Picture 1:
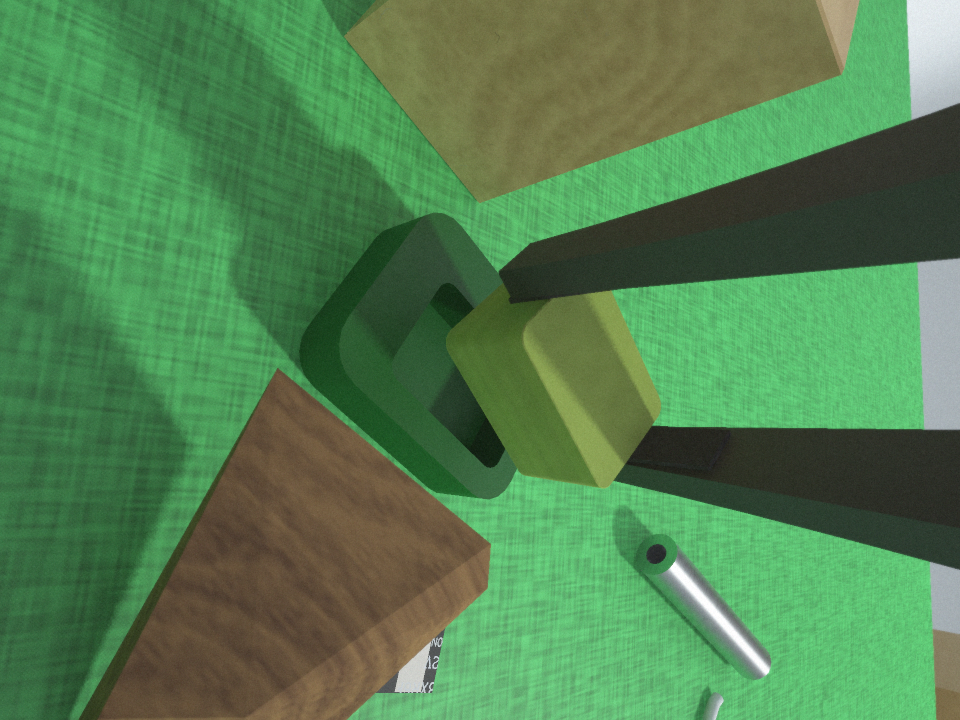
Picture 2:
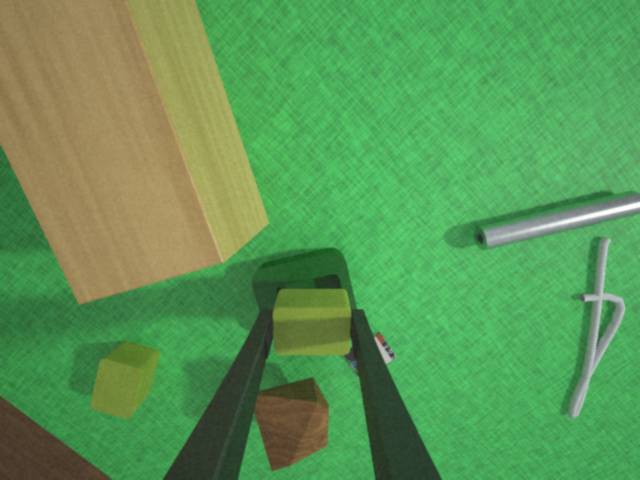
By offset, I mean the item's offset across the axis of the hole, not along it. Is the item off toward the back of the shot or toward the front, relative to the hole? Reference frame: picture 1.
Toward the back
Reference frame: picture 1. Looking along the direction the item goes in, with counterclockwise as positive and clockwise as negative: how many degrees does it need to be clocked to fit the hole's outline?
13°
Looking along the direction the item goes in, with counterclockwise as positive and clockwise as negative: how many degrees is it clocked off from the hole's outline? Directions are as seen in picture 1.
-13°
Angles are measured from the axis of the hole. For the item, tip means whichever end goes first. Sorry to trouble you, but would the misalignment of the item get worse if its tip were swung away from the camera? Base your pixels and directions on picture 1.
Yes
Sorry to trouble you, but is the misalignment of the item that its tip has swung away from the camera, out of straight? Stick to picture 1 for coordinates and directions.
Yes
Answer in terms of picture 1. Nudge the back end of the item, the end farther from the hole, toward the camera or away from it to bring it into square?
Away from it
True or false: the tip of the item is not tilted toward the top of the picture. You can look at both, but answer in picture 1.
False
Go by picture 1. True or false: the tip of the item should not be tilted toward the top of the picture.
True
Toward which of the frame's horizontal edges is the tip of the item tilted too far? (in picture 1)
Toward the top edge
